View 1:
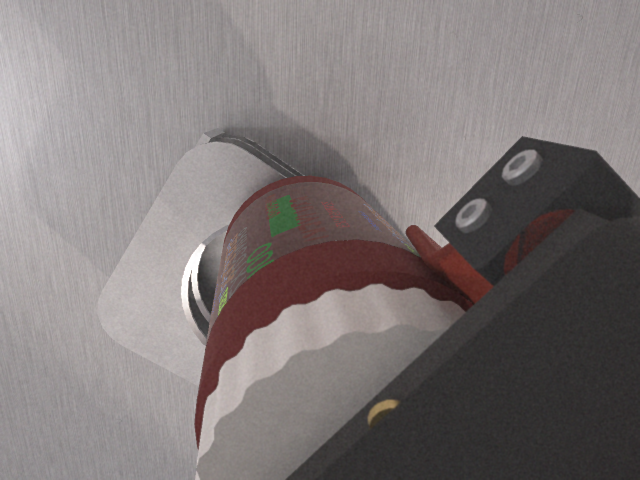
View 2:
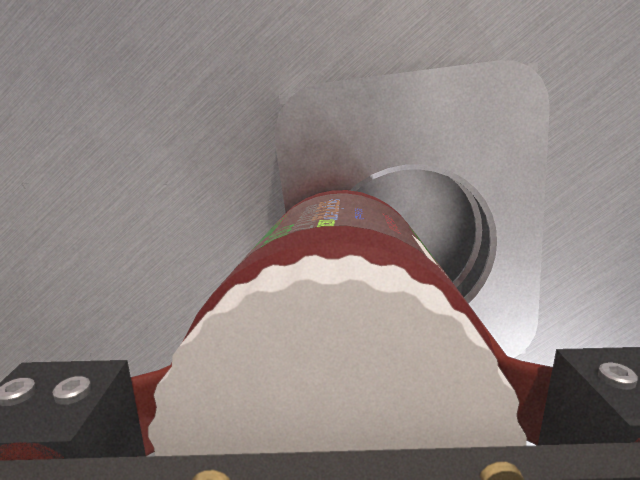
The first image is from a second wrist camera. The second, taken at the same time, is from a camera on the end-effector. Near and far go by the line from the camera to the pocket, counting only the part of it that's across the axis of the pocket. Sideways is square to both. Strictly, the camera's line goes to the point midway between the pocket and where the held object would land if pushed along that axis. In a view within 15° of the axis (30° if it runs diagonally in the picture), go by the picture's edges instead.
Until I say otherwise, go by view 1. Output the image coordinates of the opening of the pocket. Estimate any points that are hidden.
[267, 299]
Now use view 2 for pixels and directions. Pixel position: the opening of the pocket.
[408, 252]
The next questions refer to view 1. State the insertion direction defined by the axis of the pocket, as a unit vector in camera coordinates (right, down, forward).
[-0.02, -0.32, 0.95]
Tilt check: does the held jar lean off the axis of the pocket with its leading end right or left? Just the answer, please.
left
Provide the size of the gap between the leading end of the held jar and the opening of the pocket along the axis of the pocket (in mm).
5.8 mm
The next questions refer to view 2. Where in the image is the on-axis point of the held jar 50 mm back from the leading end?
[338, 324]
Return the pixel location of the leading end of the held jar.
[341, 267]
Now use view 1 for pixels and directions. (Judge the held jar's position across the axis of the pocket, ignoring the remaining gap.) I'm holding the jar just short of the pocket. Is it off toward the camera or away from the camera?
It's off toward the camera.
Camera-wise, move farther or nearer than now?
Farther
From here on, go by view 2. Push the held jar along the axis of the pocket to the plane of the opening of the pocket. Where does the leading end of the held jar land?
[340, 261]
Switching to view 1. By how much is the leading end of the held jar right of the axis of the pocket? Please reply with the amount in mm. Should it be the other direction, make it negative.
11.0
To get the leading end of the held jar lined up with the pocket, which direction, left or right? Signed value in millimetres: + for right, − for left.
-11.0
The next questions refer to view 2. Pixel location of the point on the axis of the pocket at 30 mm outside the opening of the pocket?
[430, 287]
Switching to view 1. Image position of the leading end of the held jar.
[304, 253]
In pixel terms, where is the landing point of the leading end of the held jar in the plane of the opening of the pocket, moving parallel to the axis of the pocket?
[304, 247]
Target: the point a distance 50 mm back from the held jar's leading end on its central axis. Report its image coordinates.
[328, 325]
